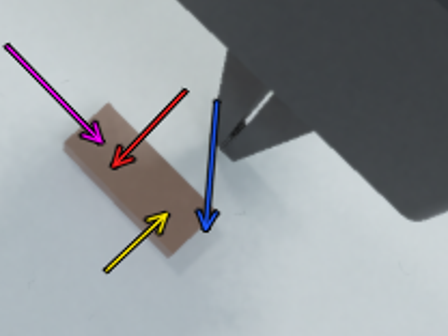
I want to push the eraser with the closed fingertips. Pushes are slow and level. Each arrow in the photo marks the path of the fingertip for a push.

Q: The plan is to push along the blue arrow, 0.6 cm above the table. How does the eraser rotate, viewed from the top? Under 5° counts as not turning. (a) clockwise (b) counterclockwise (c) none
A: a

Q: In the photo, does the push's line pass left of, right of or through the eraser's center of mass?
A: Right of it

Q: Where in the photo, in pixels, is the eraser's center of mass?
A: [138, 180]

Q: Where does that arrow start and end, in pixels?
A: From [216, 101] to [205, 229]
